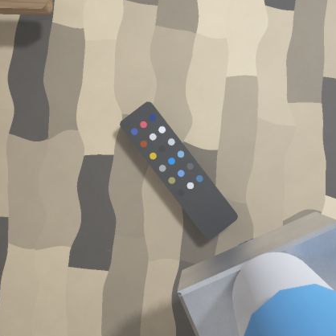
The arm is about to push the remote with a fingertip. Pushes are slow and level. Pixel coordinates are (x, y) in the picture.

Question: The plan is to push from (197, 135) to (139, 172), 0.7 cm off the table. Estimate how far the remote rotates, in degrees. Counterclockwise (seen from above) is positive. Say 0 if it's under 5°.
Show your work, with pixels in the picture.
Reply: In the picture, it goes mostly left.
The center of mass is at (179, 170).
The push's line passes above the center of mass.
Pushing left, above the center of mass, turns it counterclockwise.
Answer: 44
